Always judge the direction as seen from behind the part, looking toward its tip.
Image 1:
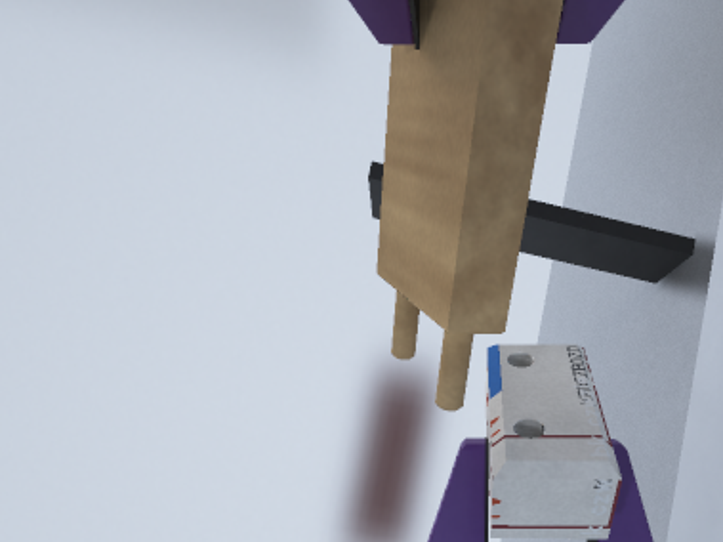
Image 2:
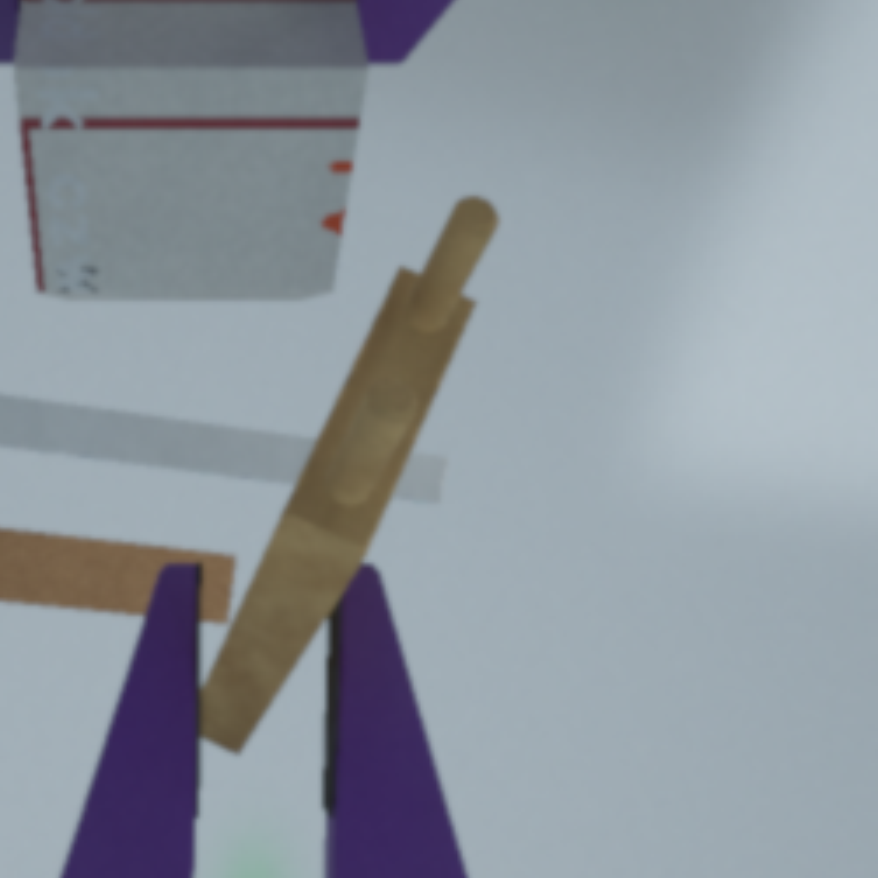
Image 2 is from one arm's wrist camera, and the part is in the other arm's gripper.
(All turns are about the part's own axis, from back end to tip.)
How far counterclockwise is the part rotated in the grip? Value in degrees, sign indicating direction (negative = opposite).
+24
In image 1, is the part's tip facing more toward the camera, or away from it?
away
